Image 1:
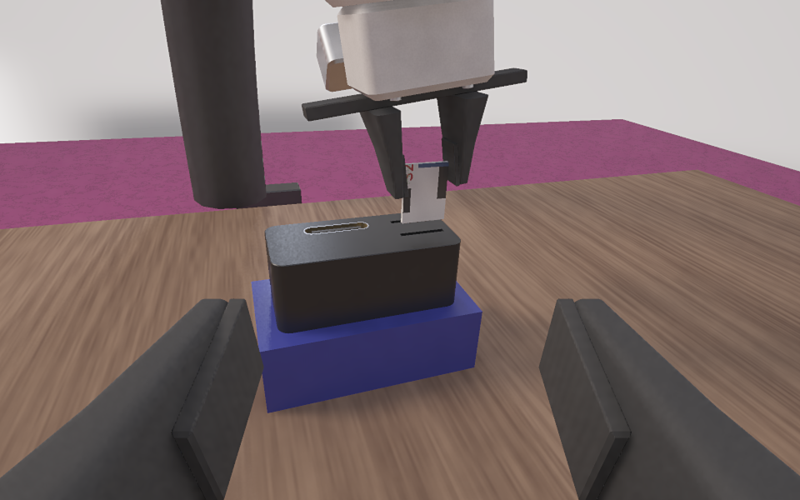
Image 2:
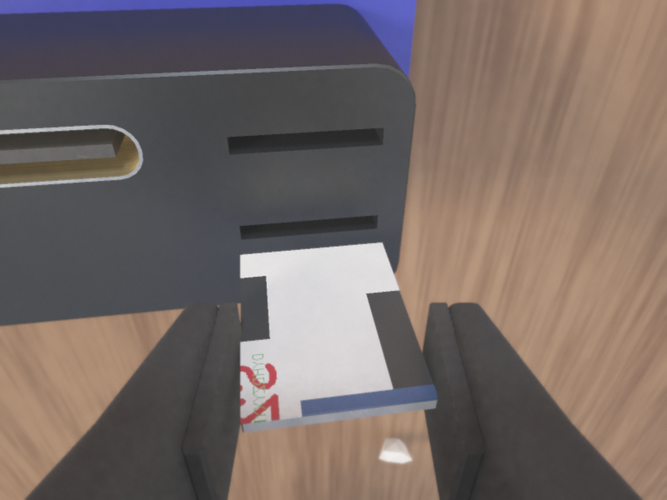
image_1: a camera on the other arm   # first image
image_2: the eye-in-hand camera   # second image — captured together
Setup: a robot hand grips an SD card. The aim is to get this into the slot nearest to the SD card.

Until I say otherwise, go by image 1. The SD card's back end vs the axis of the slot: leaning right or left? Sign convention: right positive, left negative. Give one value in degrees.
0
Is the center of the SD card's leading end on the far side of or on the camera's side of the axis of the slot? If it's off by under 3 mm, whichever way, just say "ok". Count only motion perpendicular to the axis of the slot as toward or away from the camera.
ok
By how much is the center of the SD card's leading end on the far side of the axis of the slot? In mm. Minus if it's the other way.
0
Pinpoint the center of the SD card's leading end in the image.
[422, 220]
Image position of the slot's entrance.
[422, 232]
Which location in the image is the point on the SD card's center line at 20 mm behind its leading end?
[425, 185]
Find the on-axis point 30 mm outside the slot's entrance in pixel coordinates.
[425, 179]
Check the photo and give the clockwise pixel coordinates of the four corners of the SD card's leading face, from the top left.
[400, 222], [442, 217], [443, 219], [402, 223]
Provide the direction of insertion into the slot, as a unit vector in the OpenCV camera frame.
[-0.04, 0.89, 0.46]
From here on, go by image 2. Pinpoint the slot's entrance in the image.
[310, 227]
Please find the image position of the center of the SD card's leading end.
[312, 252]
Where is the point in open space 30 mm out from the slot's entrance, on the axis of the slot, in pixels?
[333, 356]
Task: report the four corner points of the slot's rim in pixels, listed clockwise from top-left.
[239, 225], [378, 215], [377, 228], [241, 239]
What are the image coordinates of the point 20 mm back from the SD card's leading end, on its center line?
[328, 341]
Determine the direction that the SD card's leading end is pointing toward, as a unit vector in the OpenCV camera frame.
[-0.14, -0.61, 0.78]
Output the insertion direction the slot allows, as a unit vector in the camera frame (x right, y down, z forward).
[-0.14, -0.61, 0.78]
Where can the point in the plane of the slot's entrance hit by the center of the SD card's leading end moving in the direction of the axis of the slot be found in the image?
[308, 228]
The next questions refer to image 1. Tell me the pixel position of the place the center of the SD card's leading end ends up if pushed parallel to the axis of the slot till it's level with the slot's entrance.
[421, 232]
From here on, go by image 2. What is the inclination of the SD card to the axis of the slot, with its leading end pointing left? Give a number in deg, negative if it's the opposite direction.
0
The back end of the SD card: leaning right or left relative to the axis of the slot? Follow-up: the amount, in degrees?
0°
